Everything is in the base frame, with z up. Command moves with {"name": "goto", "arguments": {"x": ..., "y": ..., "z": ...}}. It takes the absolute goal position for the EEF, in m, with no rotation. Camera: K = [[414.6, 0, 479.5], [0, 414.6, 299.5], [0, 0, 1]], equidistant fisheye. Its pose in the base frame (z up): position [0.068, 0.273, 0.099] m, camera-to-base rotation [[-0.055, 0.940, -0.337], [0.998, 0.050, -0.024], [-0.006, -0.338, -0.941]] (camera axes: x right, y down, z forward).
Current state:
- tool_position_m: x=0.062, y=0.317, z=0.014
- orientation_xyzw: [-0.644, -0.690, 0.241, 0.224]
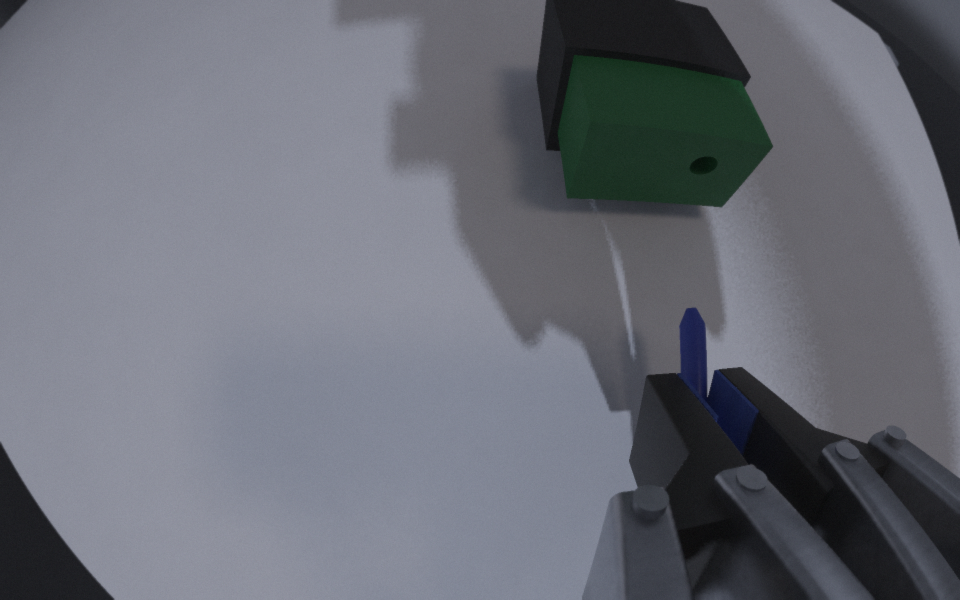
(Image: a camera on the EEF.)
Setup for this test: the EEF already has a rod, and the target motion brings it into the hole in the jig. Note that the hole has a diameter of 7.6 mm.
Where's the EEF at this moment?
x=0.062, y=0.317, z=0.014
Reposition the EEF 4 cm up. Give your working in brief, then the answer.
Now at x=0.062, y=0.317, z=0.014
Move by x=0.000, y=0.000, z=0.040
x: 0.062 + 0.000 = 0.062
y: 0.317 + 0.000 = 0.317
z: 0.014 + 0.040 = 0.054
So: {"name": "goto", "arguments": {"x": 0.062, "y": 0.317, "z": 0.054}}
